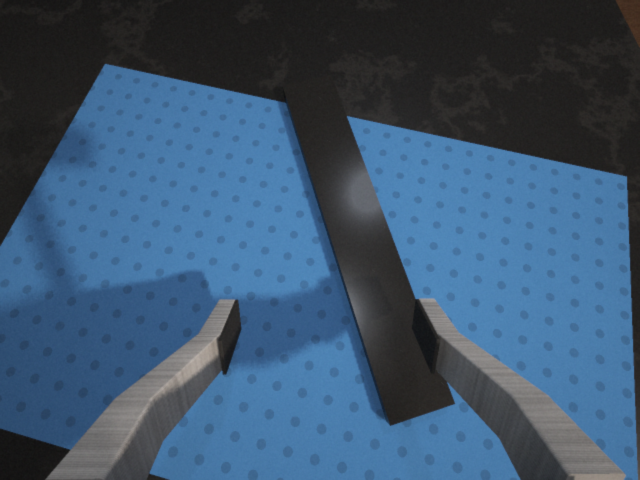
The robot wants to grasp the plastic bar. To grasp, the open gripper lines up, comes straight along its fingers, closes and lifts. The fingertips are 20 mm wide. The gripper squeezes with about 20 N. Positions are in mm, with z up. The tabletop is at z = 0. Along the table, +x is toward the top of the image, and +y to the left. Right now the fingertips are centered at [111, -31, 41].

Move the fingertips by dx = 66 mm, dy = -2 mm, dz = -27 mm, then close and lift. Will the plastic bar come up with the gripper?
Yes

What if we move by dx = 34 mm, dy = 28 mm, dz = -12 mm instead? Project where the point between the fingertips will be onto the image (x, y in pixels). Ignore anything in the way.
[283, 260]

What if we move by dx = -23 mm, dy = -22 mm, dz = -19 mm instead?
[362, 355]
